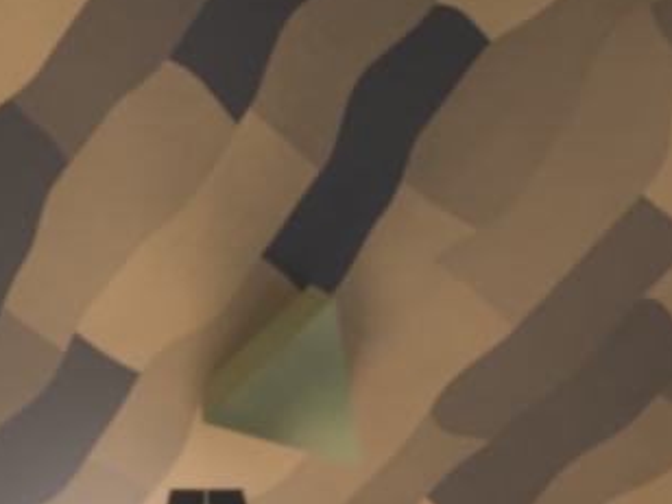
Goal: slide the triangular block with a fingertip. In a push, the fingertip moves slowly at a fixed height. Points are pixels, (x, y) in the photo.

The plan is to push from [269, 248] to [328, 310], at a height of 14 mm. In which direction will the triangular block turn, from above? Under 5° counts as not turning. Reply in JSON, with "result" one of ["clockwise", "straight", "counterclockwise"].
{"result": "clockwise"}
